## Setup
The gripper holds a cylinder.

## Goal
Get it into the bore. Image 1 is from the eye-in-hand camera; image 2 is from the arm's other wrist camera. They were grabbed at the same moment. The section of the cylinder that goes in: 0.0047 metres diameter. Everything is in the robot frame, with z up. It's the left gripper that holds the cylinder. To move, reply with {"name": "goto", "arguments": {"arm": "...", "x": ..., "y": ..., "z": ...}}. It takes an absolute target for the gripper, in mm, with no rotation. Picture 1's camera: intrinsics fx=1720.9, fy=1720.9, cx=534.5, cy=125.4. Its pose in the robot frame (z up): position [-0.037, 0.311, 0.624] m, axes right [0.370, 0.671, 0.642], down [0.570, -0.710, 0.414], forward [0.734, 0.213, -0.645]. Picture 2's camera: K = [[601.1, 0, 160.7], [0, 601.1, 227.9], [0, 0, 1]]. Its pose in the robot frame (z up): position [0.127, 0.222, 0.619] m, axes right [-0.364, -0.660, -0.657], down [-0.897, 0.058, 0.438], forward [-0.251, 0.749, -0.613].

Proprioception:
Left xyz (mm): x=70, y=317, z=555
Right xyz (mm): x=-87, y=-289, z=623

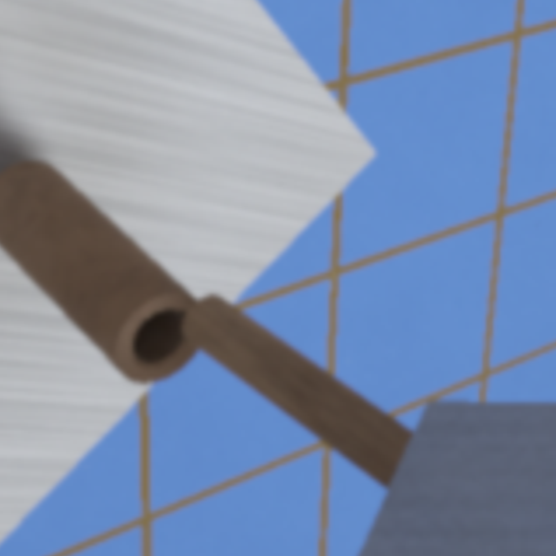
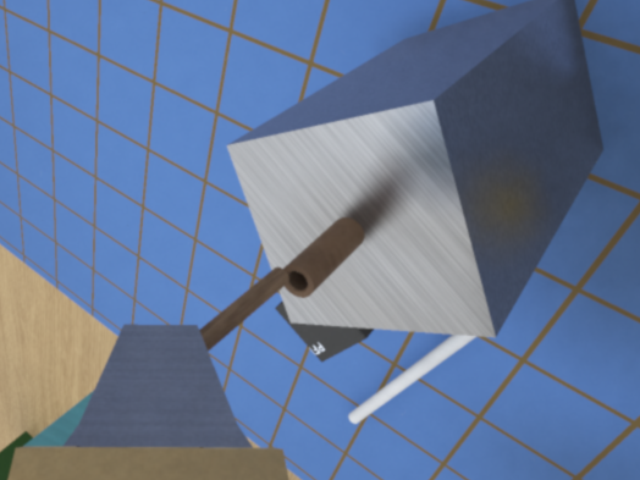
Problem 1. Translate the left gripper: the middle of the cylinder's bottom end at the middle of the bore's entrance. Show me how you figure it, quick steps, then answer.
Now at x=70, y=317, z=555
Move by x=-2, y=-4, z=0
x: 70 - 2 = 68
y: 317 - 4 = 313
z: 555 + 0 = 555
=> {"name": "goto", "arguments": {"arm": "left", "x": 68, "y": 313, "z": 555}}
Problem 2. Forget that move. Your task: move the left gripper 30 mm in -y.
{"name": "goto", "arguments": {"arm": "left", "x": 70, "y": 287, "z": 555}}
